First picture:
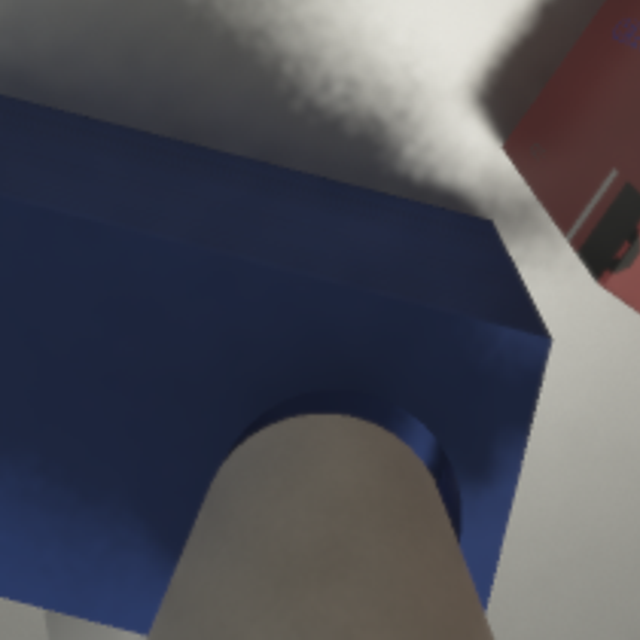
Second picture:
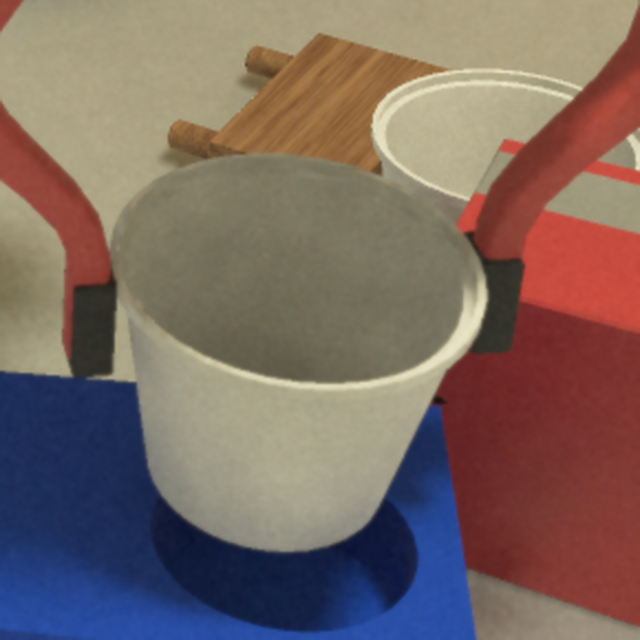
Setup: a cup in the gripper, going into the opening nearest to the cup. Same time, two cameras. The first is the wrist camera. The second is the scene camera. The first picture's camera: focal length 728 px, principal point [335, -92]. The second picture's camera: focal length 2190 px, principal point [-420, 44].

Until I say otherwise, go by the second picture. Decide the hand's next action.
Tilt the cup's back end 2° to the left and 4° away from the viewer, pivoting on its leading end. Shift the cup 3 mm to the right and 5 mm toward the viewer. Then slide it straight in.
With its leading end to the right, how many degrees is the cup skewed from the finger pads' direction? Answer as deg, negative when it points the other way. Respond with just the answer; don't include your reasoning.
-1
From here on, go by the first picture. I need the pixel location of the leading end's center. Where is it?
[323, 529]
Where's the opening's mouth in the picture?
[336, 516]
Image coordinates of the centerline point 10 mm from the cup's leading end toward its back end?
[322, 605]
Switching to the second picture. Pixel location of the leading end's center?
[263, 465]
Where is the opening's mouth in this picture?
[282, 538]
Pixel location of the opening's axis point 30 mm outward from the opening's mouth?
[299, 373]
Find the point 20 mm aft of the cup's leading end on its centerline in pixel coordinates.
[279, 362]
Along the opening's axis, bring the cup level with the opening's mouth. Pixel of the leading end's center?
[259, 512]
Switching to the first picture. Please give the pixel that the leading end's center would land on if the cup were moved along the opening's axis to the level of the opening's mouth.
[325, 478]
